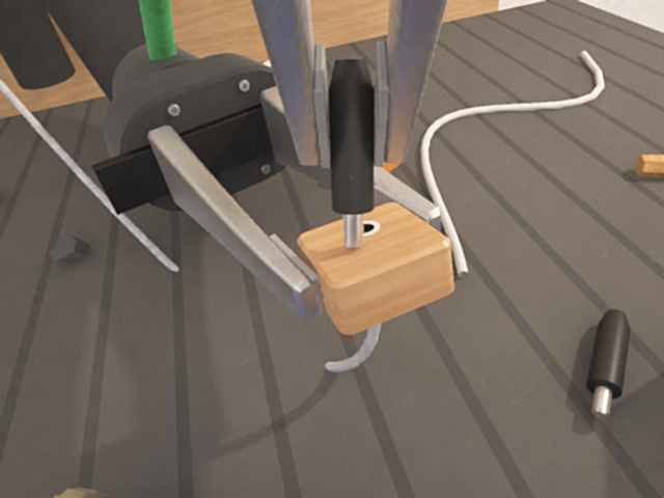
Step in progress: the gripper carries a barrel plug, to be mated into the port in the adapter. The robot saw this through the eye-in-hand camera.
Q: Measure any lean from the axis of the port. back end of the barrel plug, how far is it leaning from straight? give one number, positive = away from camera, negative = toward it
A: +8°
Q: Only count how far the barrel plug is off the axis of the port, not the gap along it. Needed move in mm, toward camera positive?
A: -10.4 mm
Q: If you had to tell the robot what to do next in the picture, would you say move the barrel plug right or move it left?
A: I'd say move it right.
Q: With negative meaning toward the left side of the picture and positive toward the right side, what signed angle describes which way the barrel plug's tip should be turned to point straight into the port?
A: +10°
